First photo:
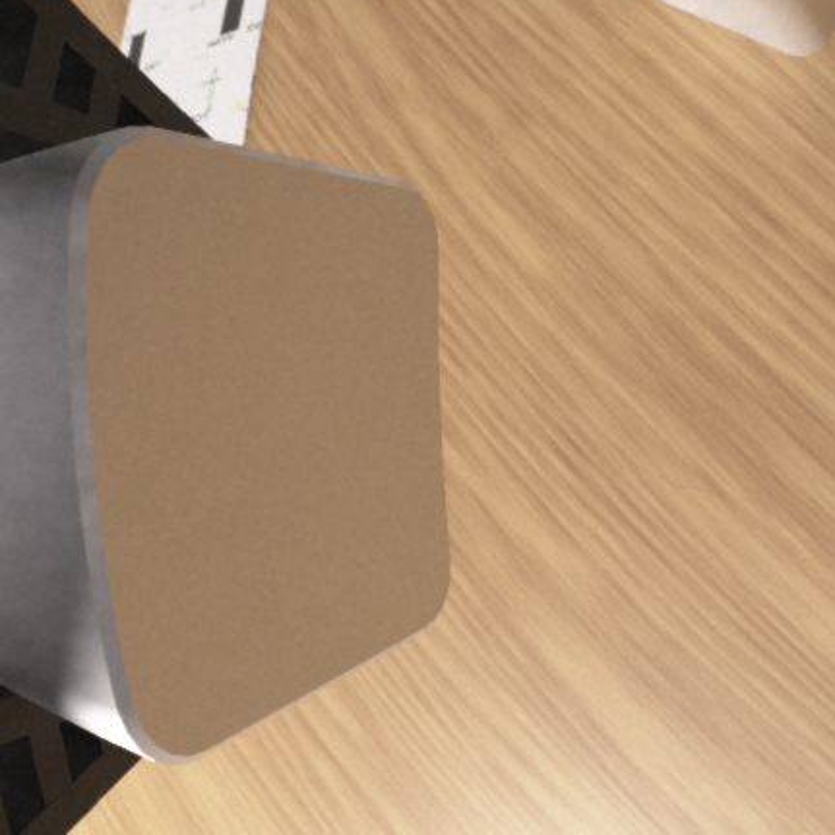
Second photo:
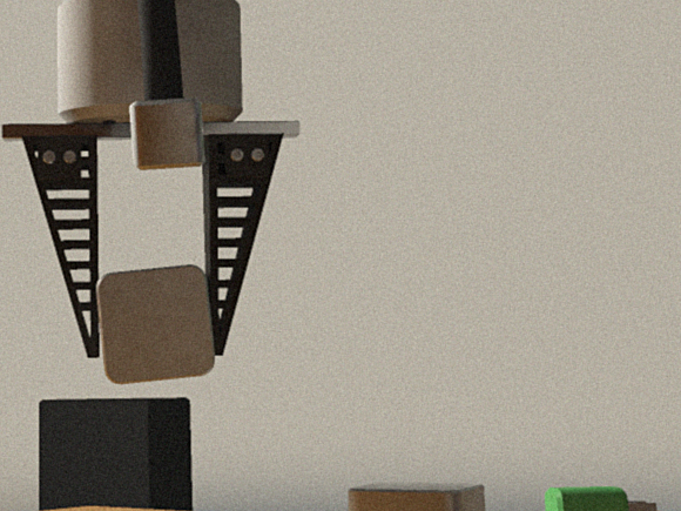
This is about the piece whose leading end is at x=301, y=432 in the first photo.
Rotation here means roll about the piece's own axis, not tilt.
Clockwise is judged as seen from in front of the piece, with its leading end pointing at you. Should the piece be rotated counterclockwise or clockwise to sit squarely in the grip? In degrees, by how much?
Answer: 5° clockwise

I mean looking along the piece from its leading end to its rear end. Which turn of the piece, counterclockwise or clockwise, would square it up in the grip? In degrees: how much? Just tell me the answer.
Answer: 5° clockwise

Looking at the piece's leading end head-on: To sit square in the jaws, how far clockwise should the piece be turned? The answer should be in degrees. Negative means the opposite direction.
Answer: 5
